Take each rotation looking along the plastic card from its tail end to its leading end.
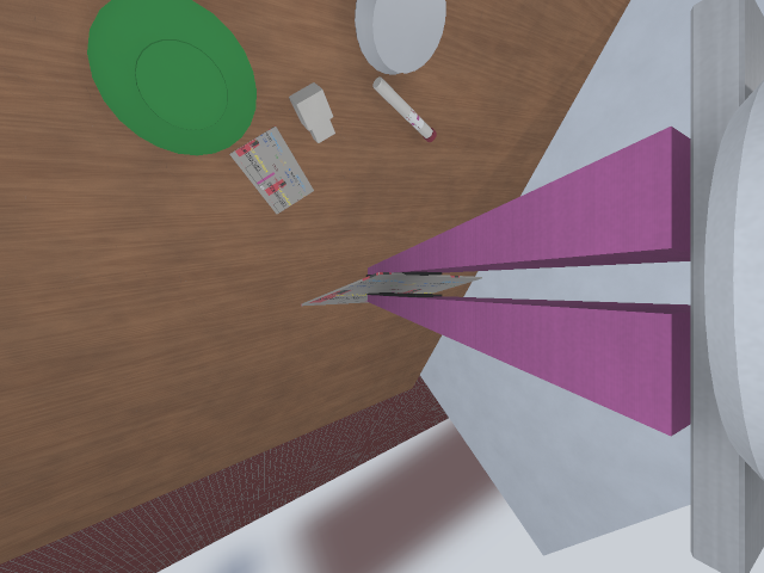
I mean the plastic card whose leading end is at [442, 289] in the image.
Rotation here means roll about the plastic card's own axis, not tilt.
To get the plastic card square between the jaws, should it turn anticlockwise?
No
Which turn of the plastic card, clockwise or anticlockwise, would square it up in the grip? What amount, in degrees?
Clockwise, 15°
